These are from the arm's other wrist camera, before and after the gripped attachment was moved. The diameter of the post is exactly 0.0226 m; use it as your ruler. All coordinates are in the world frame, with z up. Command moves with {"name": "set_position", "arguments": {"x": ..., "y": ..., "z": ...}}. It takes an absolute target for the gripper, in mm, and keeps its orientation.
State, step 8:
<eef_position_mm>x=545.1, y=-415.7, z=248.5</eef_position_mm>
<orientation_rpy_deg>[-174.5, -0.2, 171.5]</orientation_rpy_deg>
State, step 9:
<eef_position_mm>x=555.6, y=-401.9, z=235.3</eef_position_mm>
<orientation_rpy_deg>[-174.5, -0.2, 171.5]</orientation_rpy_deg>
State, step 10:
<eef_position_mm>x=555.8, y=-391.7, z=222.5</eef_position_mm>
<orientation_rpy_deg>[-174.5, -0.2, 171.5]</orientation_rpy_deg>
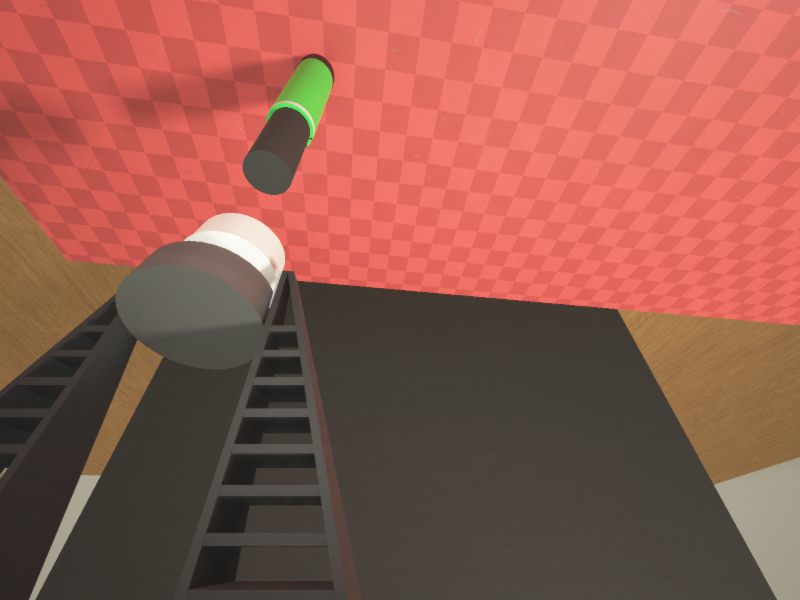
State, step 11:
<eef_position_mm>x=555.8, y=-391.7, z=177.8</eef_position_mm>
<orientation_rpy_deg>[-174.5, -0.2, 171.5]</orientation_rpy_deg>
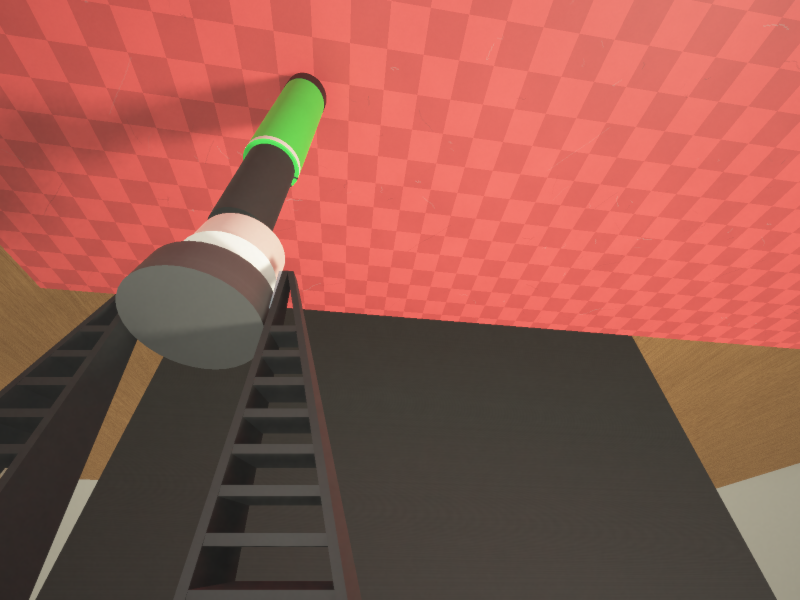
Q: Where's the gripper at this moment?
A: x=555.8, y=-391.7, z=177.8
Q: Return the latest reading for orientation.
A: [-174.5, -0.2, 171.5]
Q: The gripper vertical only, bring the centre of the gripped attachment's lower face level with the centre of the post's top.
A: {"name": "set_position", "arguments": {"x": 555.8, "y": -391.7, "z": 167.9}}
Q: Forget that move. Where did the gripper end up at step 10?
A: x=555.8, y=-391.7, z=222.5
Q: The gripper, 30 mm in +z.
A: {"name": "set_position", "arguments": {"x": 555.8, "y": -391.7, "z": 207.8}}
